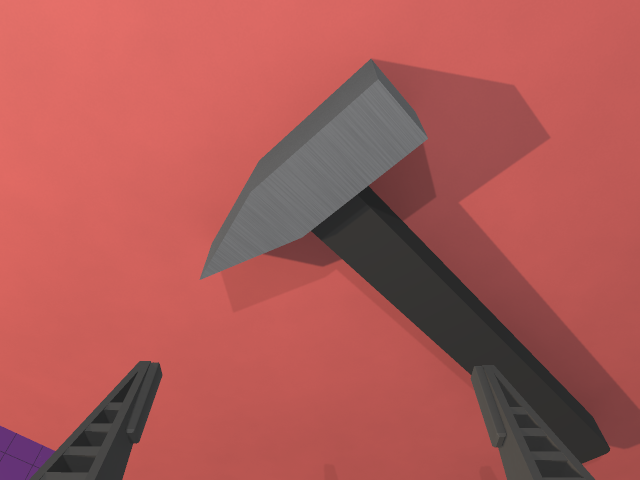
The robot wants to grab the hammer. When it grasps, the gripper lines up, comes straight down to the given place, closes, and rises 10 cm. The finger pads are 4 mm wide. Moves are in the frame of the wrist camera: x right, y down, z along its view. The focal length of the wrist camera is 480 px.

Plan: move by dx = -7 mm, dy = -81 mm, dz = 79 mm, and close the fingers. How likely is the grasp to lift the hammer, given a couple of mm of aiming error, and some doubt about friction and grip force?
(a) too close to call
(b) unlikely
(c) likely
b

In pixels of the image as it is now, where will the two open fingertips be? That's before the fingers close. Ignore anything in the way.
(211, 102) and (390, 105)
